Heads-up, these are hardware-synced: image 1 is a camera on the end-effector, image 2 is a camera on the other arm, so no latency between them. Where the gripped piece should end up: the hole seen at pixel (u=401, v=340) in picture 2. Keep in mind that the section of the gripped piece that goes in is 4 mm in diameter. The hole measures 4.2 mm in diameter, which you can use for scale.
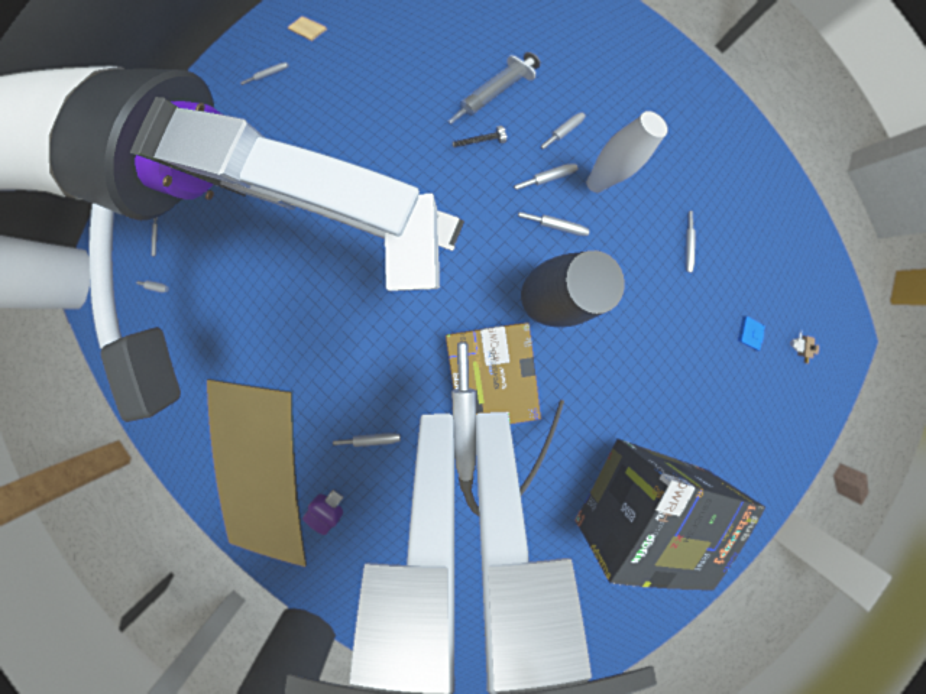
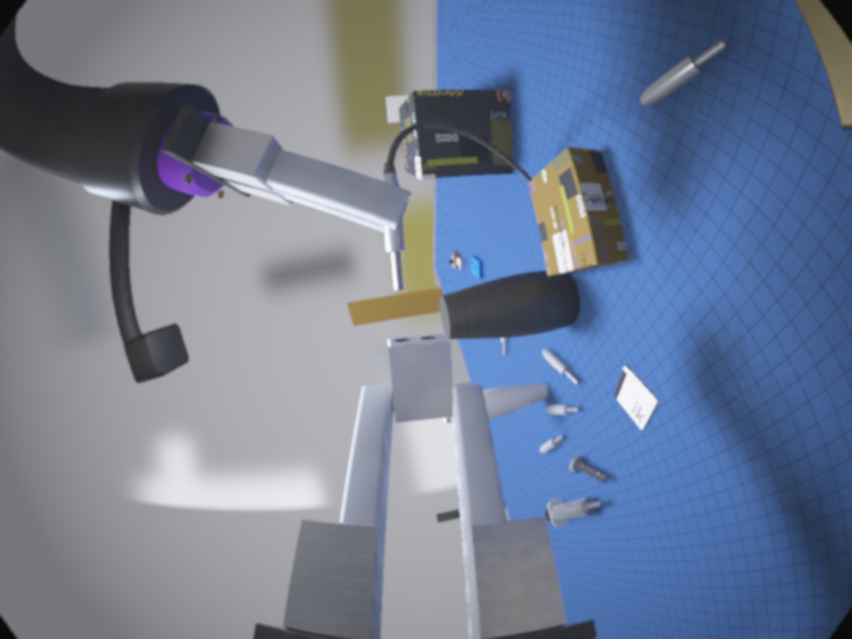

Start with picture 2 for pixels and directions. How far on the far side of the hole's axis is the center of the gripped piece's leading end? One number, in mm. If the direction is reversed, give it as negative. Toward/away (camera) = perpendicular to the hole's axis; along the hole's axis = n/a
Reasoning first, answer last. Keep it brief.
Picture 2: tip at (399, 290), hole at (401, 340)
Picture 1: tip at (462, 342), hole at (416, 288)
Let g be the gap along the axis, d the offset away from picture 2's camera, and s the offset to the right in picture 2
s ≈ 0.3 mm
In picture 2 it looks 22.6 mm out along the axis: 0.98 g + 0.2 d = 22.6
In picture 1 it looks 15.8 mm across the axis (right is positive): 1.0 d + 0.09 s = 15.8
Solving: g = 19.8 mm, d = 15.8 mm
Answer: 15.8

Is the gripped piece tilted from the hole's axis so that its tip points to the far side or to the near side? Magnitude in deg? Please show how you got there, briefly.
Tip at (399, 290)
50 mm back along its center line: (390, 183)
If it were straight, that would be at (392, 183)
The difference has a component of 0.0 px to the near side
At about 0.61 px/mm, that's 0.0 / 0.61 = 0.0 mm
Its rear end leans asin(0.0 / 50) = 0° that way
Answer: 0 degrees
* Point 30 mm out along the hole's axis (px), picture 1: (419, 371)
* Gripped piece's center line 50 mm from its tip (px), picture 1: (465, 467)
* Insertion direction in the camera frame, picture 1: [-0.03, -0.98, -0.17]
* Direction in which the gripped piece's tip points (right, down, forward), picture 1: [-0.03, -0.99, -0.15]
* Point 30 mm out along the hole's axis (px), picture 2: (396, 267)
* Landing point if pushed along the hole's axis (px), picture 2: (402, 333)
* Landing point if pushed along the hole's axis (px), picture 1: (460, 287)
